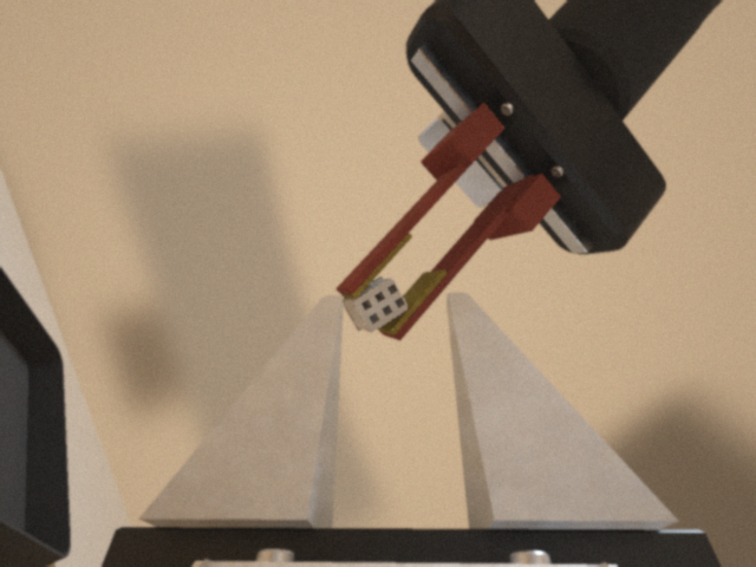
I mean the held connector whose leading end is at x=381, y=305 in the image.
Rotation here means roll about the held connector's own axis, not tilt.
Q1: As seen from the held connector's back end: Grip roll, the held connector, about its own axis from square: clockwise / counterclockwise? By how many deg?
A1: 17 deg counterclockwise
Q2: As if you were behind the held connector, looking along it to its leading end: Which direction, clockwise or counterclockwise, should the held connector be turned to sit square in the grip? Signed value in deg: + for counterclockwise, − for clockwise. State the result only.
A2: -17
